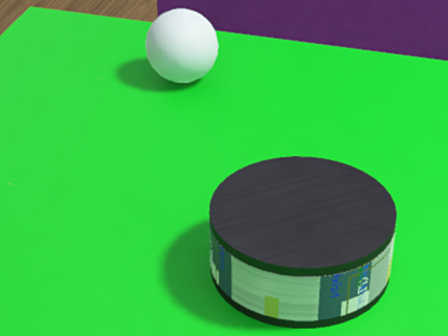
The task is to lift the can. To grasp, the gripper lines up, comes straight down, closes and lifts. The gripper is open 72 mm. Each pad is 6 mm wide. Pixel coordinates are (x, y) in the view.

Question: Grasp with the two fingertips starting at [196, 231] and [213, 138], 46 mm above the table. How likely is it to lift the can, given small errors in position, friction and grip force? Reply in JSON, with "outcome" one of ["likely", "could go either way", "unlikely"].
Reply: {"outcome": "unlikely"}
